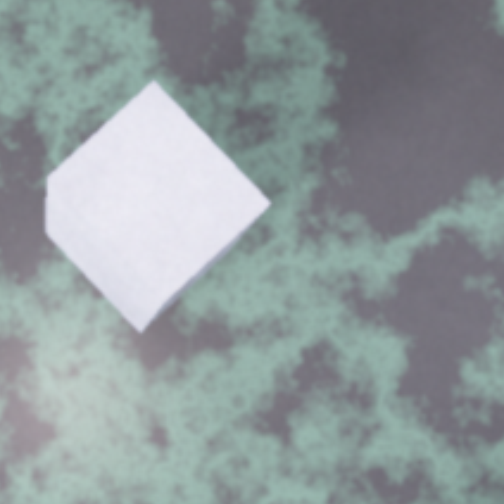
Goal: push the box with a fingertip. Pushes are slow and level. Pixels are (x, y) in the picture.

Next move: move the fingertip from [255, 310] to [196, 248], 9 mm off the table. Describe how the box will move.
It slides, and turns counterclockwise by about 15° (seen from above).
